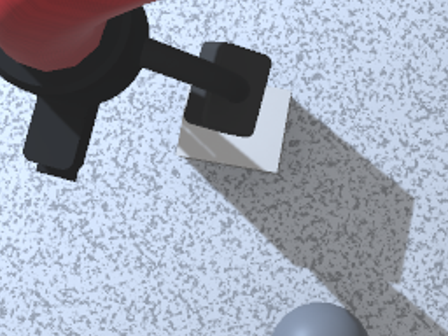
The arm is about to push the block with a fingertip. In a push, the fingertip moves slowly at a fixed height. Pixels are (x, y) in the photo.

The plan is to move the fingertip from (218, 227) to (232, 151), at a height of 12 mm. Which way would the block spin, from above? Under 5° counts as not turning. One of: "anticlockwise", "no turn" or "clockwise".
no turn
